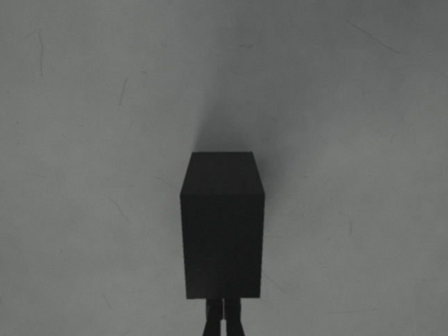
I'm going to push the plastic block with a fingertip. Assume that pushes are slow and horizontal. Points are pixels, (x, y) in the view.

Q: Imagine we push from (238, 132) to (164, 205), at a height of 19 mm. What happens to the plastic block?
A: It slides, and turns counterclockwise by about 35° (seen from above).
